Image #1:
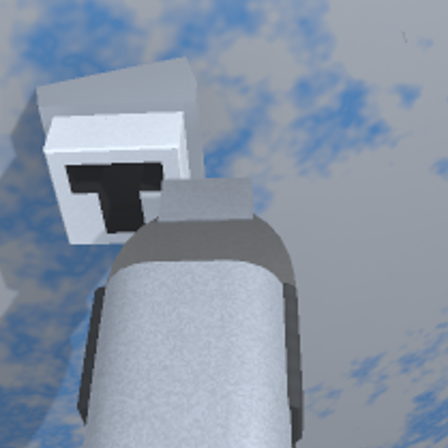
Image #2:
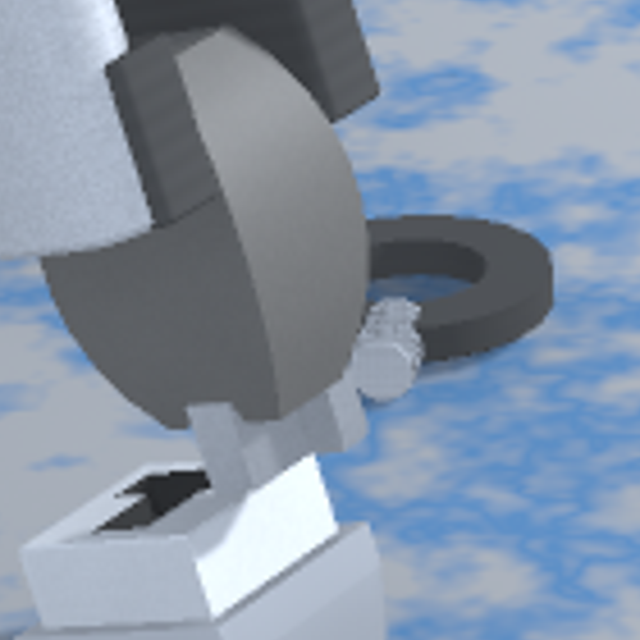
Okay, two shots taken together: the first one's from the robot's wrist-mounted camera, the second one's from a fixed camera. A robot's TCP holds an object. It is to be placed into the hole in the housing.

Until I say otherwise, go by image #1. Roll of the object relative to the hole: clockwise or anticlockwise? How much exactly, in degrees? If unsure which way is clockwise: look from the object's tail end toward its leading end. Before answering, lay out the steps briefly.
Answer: Across its leading end, its midline runs from (169, 209) to (251, 207)
Matched to the hole, that would run from (169, 209) to (251, 207)
So it's rolled about 0°
Answer: 0°

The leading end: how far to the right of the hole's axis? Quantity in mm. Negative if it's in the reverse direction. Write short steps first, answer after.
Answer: Leading end at (210, 208), hole at (119, 199)
Gap along the axis ≈ 2.7 mm
Pushed straight in, it lands at (210, 197)
Its miss has a component of 90.1 px to the right
Scale that way ≈ 5.67 px/mm
Offset = 90.1 / 5.67 = 15.9 mm
Answer: 15.9

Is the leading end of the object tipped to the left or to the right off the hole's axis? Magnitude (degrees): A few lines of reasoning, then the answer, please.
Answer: Leading end at (210, 208)
10 mm back along its center line: (208, 251)
If it were straight, that would be at (208, 251)
The difference has a component of 0.0 px to the left
At about 6.1 px/mm, that's 0.0 / 6.1 = 0.0 mm
Its tail end leans asin(0.0 / 10) = 0° that way
Answer: 0°
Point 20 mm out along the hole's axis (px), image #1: (105, 287)
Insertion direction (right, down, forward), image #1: [-0.05, -0.71, 0.70]
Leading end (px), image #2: (275, 466)
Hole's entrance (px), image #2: (164, 499)
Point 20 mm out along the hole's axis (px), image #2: (109, 326)
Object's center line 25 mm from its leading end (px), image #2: (204, 245)
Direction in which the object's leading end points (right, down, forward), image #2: [0.32, 0.92, 0.21]
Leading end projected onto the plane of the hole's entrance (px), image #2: (282, 490)

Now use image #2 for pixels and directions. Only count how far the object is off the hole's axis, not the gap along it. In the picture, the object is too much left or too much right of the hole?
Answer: Too much right

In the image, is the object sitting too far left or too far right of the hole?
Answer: Right
